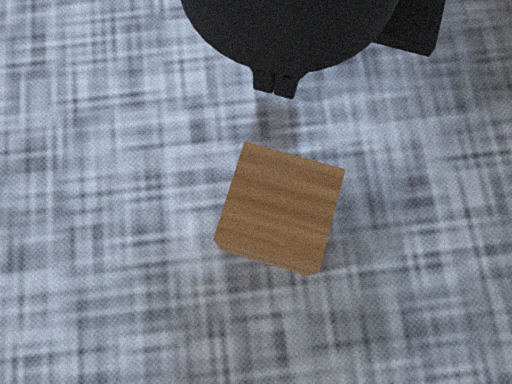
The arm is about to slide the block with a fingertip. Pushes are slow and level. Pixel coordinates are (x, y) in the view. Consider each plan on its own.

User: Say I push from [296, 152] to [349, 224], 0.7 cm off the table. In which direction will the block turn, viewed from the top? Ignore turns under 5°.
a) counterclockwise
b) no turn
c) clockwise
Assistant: c

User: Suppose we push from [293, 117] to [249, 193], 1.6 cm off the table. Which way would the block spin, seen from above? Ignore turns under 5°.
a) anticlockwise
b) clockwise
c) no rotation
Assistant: a

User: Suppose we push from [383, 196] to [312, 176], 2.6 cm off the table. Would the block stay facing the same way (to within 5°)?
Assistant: No

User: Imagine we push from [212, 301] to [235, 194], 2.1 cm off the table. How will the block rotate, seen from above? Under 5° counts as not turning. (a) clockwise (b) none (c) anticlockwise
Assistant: a

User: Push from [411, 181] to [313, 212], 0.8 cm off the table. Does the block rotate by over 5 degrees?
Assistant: No.

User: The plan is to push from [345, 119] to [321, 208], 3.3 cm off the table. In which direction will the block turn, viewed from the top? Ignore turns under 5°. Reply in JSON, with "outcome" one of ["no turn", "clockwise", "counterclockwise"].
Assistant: {"outcome": "clockwise"}
